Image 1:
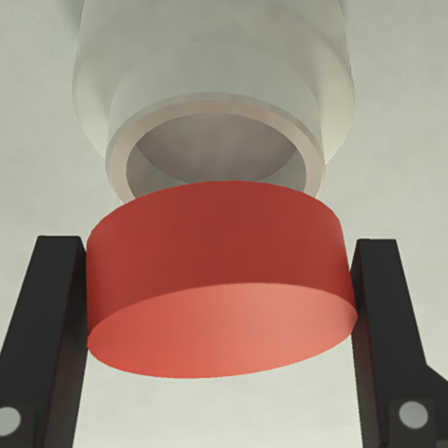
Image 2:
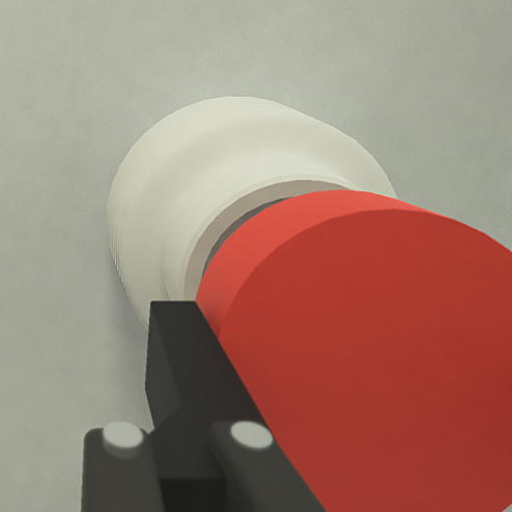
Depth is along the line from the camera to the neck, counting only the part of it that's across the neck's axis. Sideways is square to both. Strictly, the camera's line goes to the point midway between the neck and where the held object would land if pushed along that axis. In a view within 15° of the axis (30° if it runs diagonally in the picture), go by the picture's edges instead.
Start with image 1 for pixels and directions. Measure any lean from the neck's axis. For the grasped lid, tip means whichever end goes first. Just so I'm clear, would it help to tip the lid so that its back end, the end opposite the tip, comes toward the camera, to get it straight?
Yes
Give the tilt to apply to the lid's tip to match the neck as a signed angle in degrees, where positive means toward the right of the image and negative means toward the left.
+4.7°
